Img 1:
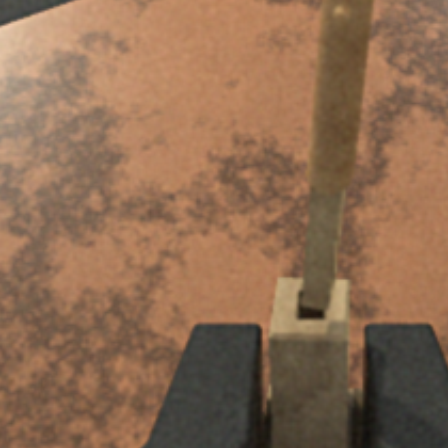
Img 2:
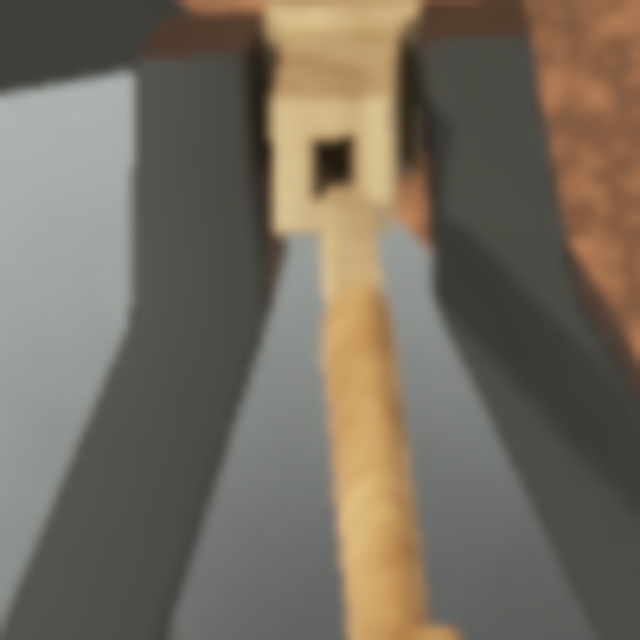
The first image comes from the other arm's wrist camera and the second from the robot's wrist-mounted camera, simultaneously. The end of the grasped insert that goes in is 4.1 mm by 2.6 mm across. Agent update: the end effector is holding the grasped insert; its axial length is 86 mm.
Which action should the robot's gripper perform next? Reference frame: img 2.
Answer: Tilt the grasped insert's back end 6° to the left and 6° nearer to the camera, pivoting on its tip. Turn it 6° anticlockwise, as seen from its back end. Shift the grasped insert 1 mm to the left and 2 mm nearer to the camera. Then push it straight in.
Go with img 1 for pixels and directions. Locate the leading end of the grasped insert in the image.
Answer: (318, 293)
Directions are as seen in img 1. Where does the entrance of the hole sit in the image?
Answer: (311, 304)
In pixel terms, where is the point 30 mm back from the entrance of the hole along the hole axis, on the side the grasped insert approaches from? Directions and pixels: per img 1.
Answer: (308, 14)
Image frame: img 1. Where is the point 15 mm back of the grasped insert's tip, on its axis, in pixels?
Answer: (331, 165)
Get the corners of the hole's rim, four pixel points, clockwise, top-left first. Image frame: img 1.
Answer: (298, 290), (327, 291), (324, 320), (294, 319)
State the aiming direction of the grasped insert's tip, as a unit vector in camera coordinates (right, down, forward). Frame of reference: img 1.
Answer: [-0.07, 0.82, 0.56]
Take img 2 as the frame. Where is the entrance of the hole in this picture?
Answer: (333, 168)
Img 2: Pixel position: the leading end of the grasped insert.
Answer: (344, 218)
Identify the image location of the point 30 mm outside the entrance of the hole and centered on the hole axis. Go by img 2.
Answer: (309, 354)
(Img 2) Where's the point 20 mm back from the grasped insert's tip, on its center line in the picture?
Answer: (362, 378)
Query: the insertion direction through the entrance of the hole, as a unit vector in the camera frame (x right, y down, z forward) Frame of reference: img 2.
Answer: [0.01, -0.35, 0.94]
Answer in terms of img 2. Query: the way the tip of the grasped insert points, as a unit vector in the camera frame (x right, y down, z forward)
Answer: [-0.07, -0.45, 0.89]
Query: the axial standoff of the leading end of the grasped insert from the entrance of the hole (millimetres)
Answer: 3
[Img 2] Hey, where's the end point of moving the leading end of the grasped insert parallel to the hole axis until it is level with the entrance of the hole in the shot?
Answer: (346, 200)
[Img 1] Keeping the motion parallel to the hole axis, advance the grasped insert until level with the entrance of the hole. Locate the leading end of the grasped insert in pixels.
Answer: (318, 319)
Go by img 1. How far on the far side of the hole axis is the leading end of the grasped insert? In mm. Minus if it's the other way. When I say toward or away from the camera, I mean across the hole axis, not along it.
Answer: -2
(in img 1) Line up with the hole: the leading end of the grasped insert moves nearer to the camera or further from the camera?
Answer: Further
